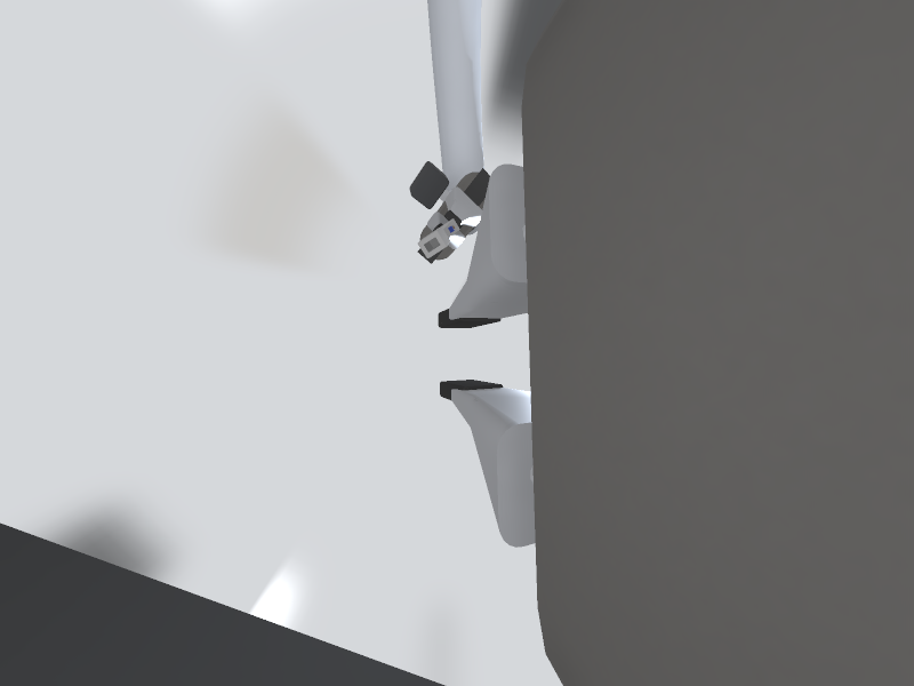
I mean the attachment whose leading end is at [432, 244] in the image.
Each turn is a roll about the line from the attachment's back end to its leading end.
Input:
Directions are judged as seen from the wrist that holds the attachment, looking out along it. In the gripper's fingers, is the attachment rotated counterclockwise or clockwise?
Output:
Counterclockwise

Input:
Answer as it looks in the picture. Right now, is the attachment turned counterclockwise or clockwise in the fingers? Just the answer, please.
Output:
Clockwise
